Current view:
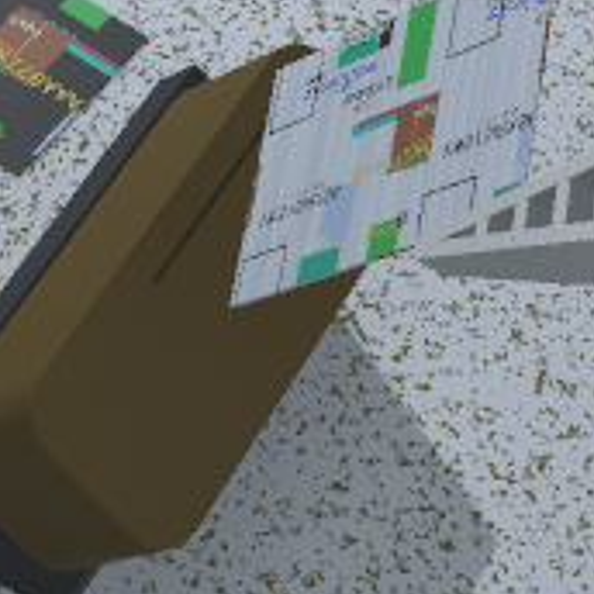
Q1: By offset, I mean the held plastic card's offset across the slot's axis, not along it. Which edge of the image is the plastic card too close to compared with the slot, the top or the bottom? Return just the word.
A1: bottom
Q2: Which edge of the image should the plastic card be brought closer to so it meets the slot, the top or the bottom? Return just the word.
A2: top
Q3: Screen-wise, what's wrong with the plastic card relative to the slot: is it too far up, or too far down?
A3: It's too far down on the screen.
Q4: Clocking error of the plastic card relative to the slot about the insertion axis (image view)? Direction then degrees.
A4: CCW 23 deg
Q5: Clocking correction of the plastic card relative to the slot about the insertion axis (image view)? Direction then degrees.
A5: CW 23 deg
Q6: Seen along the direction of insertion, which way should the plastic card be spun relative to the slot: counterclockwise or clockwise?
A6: It should be spun clockwise.
